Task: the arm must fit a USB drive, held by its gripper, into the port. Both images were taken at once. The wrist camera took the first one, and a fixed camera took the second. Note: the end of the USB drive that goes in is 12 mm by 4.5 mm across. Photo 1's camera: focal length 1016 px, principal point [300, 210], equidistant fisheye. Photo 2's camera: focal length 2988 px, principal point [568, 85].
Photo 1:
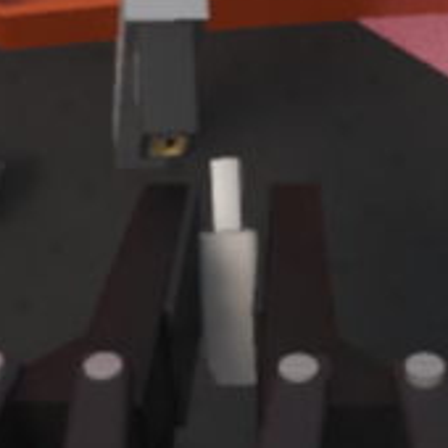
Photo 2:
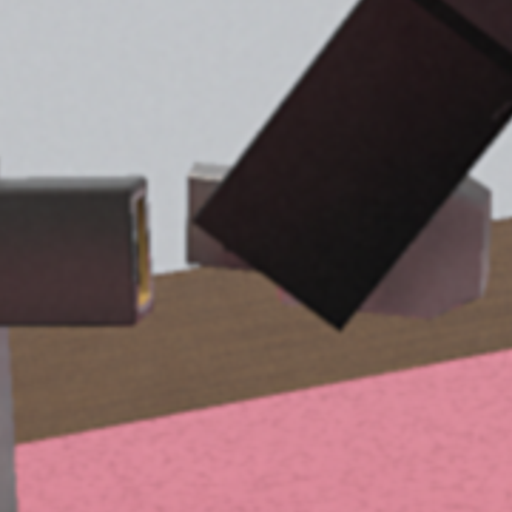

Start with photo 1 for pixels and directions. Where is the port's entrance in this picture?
[167, 146]
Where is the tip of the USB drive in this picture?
[227, 161]
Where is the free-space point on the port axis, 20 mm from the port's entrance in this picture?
[173, 263]
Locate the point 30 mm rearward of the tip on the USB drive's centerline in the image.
[236, 340]
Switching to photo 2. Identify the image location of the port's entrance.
[142, 250]
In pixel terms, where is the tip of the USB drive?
[189, 213]
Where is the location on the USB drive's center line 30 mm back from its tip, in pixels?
[432, 238]
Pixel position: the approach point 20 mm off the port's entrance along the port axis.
[307, 248]
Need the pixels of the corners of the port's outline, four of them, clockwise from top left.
[133, 201], [144, 194], [150, 298], [139, 306]
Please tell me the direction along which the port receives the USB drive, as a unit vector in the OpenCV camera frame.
[-0.99, 0.02, 0.11]
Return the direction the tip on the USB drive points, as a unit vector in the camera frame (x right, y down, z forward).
[-0.99, -0.10, 0.10]
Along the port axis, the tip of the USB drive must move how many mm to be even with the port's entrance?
3.6 mm
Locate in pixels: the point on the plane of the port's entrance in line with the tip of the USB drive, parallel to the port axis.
[160, 213]
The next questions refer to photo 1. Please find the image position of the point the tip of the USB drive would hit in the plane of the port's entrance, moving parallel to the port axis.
[226, 141]
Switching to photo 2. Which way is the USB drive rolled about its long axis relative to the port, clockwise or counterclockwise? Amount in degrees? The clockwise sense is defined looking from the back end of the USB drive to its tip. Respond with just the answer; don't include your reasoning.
counterclockwise, 11.8°
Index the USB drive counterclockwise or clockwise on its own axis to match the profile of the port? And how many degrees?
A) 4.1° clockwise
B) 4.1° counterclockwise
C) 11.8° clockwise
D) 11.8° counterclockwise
C
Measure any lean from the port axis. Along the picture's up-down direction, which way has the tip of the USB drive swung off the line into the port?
Upward
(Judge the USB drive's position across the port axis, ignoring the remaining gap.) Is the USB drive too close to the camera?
No.
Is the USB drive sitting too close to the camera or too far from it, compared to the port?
Too far
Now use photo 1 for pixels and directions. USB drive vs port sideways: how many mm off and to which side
10.0 mm, right
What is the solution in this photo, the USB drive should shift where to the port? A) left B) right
A
